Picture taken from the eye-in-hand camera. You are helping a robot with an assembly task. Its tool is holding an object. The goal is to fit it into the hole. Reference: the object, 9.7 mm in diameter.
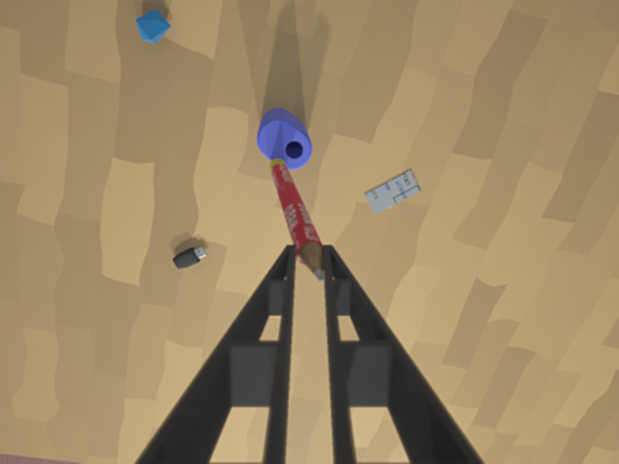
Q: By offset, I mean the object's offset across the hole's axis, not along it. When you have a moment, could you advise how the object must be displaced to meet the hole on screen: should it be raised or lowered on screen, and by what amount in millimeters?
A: Raised, 9 mm
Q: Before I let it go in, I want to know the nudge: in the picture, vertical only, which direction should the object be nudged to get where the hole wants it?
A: Up
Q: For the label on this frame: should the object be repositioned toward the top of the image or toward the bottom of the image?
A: Top
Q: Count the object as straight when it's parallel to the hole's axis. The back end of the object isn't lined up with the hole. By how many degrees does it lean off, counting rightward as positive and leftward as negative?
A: +5.3°
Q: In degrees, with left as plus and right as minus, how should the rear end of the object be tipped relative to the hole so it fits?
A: +5.3°
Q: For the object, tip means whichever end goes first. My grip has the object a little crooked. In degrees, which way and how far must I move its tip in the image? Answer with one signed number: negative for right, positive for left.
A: -5.3°
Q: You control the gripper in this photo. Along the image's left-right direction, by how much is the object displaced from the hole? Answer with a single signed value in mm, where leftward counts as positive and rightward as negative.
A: +10 mm
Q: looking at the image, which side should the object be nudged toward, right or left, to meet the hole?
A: right
